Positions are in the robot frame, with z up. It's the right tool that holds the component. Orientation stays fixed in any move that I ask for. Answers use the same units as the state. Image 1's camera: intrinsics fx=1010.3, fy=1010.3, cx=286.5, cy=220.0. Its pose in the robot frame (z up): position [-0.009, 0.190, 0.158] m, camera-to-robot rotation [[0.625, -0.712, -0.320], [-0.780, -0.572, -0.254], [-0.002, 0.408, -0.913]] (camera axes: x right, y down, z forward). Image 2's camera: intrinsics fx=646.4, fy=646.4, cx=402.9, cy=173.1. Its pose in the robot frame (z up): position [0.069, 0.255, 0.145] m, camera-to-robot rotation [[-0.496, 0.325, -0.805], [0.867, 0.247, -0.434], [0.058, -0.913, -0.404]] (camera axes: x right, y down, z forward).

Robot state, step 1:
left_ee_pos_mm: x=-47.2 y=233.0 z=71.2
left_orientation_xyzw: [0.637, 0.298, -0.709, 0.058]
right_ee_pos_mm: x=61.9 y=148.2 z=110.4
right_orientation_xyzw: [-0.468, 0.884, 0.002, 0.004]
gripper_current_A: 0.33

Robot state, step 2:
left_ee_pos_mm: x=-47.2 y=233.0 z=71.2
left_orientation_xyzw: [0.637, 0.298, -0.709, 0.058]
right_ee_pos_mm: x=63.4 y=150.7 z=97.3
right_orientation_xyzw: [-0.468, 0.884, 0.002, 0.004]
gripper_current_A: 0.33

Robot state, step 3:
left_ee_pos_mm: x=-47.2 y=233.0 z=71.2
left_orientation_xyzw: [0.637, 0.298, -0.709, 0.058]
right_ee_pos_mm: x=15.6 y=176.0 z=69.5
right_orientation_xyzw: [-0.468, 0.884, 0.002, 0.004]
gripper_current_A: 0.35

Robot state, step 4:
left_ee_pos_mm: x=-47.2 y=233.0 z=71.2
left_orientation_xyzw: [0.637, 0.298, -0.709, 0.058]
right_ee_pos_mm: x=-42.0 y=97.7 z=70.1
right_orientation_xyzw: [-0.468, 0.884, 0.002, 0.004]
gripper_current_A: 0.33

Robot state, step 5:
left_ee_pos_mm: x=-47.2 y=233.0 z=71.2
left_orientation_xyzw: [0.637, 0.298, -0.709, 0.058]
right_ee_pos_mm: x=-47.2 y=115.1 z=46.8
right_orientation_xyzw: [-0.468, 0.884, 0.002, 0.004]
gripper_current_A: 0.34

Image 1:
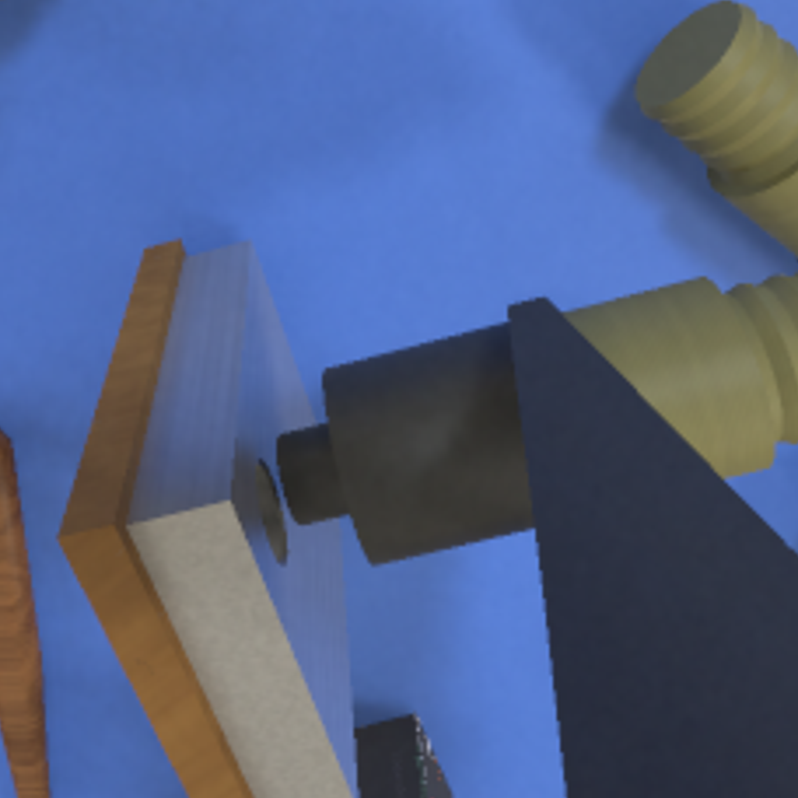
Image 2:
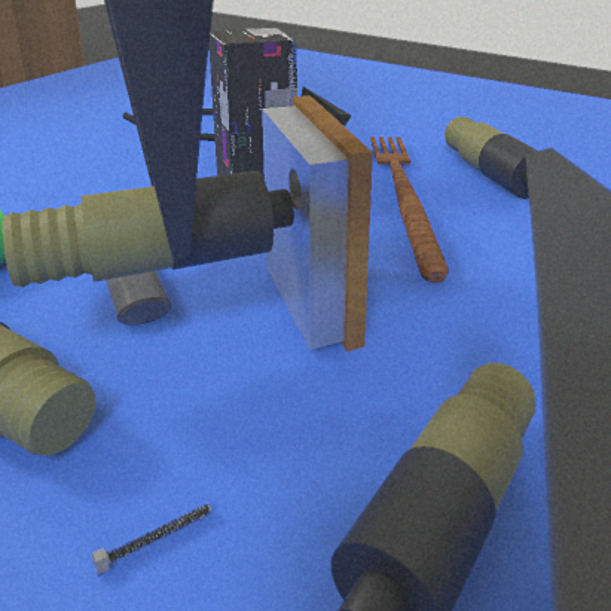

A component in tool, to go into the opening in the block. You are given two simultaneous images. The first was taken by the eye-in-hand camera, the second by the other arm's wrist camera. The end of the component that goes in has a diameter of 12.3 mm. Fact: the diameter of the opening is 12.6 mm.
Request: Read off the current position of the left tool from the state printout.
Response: x=-47.2 y=233.0 z=71.2

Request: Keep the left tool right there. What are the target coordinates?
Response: x=-47.2 y=233.0 z=71.2
